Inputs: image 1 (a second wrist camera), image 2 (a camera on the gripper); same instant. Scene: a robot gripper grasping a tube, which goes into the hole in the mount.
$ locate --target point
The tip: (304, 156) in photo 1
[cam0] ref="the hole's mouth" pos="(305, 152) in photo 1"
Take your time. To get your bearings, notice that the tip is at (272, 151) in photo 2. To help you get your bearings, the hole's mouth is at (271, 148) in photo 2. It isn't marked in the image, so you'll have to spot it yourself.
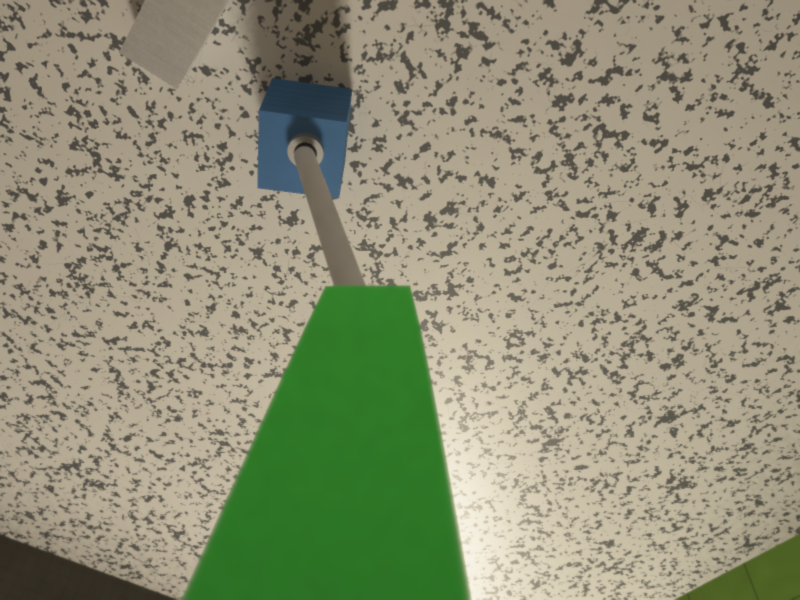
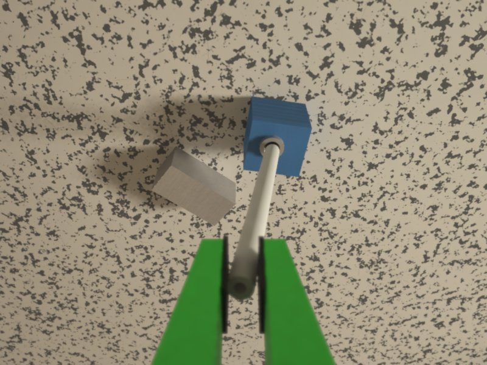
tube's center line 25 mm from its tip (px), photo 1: (314, 183)
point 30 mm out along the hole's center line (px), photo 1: (293, 198)
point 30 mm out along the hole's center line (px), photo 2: (275, 183)
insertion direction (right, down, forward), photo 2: [0.00, -0.57, 0.82]
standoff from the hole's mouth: 2.5 mm
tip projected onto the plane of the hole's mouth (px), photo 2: (272, 148)
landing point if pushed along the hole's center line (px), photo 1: (305, 153)
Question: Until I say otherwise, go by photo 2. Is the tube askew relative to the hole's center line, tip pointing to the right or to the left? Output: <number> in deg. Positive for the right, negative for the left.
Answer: 5
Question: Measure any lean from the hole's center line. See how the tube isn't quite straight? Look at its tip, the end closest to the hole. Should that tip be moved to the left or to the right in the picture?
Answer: Left
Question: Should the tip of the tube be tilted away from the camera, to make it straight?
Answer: No
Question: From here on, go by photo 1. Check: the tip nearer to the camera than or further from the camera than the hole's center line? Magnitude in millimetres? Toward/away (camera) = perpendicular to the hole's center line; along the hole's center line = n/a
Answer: 0.0 mm
